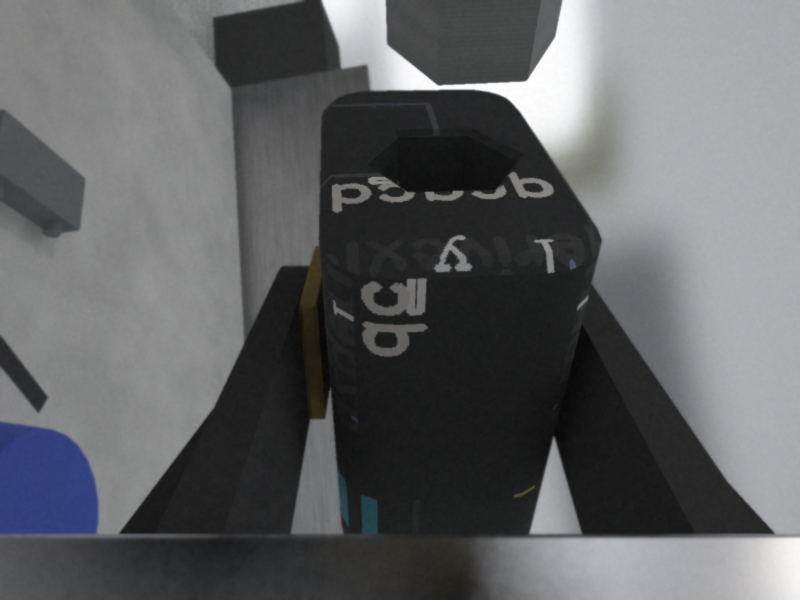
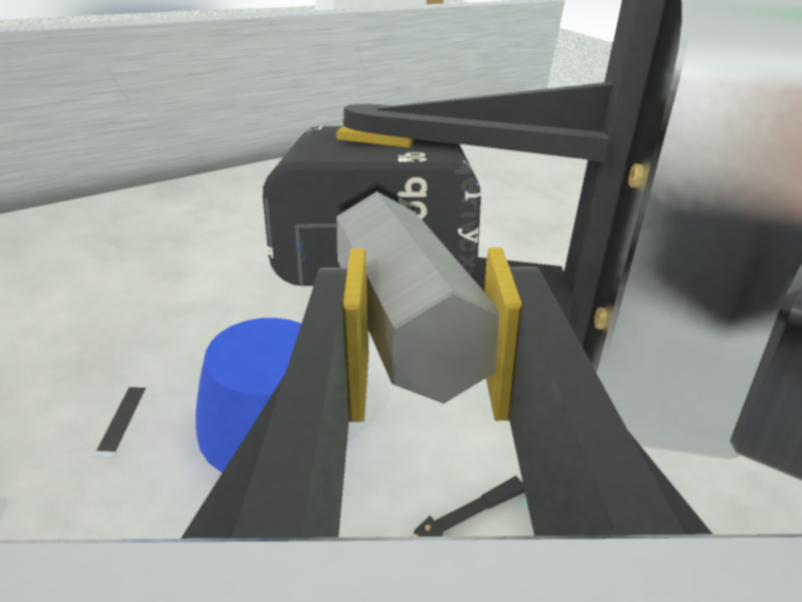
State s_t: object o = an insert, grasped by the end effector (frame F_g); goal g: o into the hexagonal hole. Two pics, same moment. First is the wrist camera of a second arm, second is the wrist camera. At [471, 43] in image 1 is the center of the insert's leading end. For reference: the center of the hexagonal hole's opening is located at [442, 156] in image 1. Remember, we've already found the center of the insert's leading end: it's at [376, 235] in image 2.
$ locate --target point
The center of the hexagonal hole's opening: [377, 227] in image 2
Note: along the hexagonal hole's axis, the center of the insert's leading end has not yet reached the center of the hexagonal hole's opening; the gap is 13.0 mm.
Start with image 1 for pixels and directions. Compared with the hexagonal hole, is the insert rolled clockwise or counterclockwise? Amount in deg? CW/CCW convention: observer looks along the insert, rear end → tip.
2° clockwise
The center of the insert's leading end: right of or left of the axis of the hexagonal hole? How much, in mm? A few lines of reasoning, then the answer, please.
Tip at [471, 43], hexagonal hole at [442, 156]
Gap along the axis ≈ 13.0 mm
Pushed straight in, it lands at [462, 156]
Its miss has a component of 19.7 px right
Scale that way ≈ 8.33 px/mm
Offset = 19.7 / 8.33 = 2.4 mm
=> 2.4 mm right
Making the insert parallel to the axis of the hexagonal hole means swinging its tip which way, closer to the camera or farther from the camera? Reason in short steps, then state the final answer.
If it were straight, the insert would be seen about 75° from end-on
It's seen about 60° from end-on
Its rear end leans 75 - 60 = 15° closer to the camera, so its tip points farther from the camera
=> Closer
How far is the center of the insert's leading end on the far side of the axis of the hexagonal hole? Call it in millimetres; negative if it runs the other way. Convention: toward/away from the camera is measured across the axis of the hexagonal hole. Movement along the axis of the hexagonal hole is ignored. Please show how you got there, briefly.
Image 1: tip at [471, 43], hexagonal hole at [442, 156]
Image 2: tip at [376, 235], hexagonal hole at [377, 227]
Let g be the gap along the axis, d the offset away from image 1's camera, and s the offset to the right in image 1
s ≈ 2.4 mm
In image 1 it looks 12.0 mm out along the axis: 0.91 g + 0.41 d - 0.01 s = 12.0
In image 2 it looks -0.2 mm across the axis (right is positive): -1.0 d + 0.08 s = -0.2
Solving: g = 13.0 mm, d = 0.4 mm
=> +0.4
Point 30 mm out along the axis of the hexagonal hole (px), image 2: [372, 278]
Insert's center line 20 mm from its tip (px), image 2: [401, 275]
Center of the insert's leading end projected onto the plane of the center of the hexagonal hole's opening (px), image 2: [377, 216]
